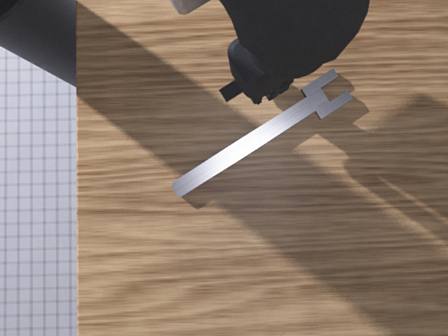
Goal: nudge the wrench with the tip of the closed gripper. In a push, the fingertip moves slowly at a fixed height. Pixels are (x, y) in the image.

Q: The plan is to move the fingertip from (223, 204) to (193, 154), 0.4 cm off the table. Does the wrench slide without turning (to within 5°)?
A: No
